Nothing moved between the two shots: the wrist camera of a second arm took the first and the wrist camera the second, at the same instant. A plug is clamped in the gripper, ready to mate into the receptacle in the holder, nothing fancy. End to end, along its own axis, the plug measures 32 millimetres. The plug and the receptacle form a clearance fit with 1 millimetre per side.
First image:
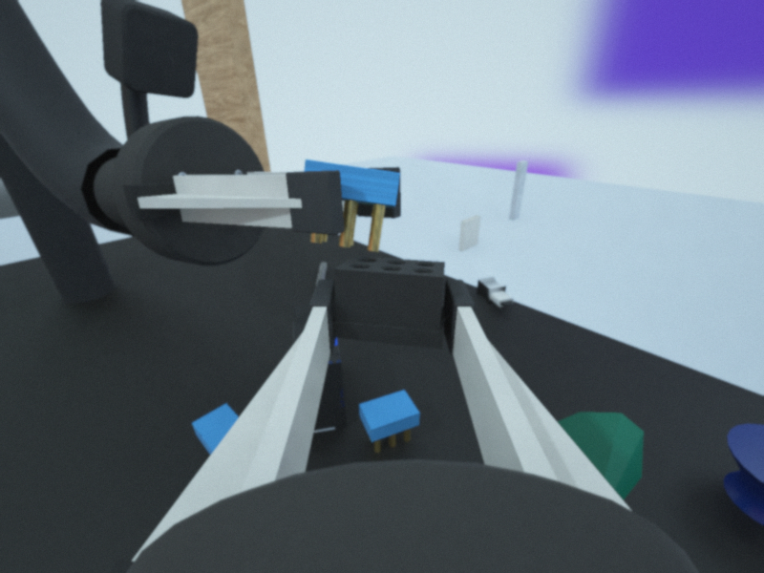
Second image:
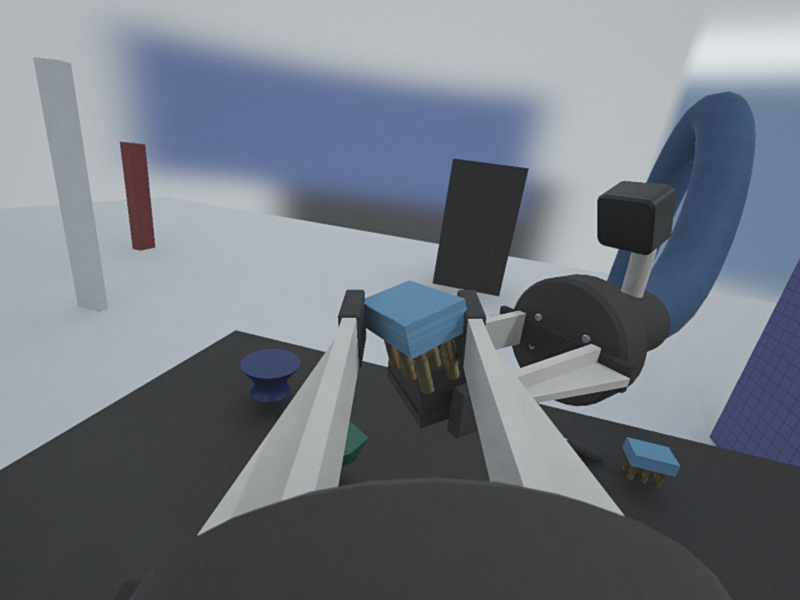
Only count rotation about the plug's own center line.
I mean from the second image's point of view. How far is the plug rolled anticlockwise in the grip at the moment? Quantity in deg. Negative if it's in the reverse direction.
31
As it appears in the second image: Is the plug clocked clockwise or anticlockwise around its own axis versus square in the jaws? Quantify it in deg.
anticlockwise, 31°
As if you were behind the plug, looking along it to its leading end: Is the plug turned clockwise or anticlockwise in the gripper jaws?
anticlockwise
